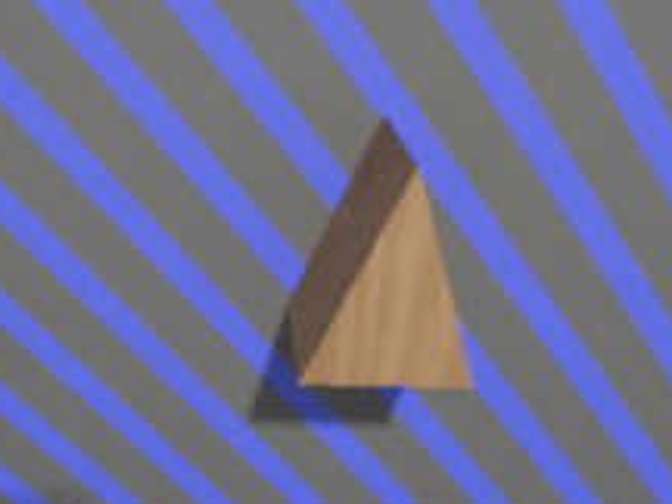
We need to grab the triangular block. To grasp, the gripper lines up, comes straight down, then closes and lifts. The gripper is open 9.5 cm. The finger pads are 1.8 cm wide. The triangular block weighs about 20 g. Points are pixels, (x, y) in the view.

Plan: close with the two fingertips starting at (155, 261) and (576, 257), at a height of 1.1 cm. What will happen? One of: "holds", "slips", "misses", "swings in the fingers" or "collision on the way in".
holds
